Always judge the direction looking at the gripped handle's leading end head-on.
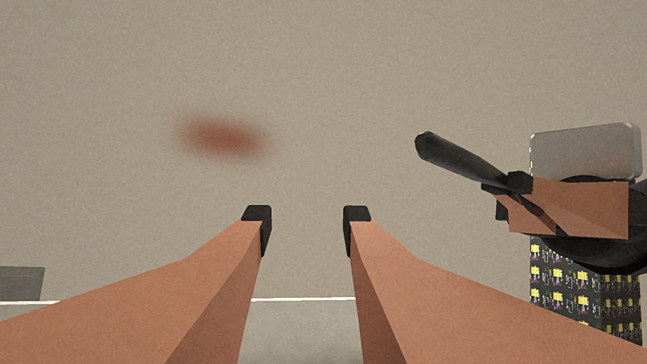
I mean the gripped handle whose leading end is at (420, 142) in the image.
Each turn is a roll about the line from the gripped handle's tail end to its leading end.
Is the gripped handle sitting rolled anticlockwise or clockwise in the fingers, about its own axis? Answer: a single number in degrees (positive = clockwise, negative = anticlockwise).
-17
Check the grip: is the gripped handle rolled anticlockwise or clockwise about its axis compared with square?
Anticlockwise
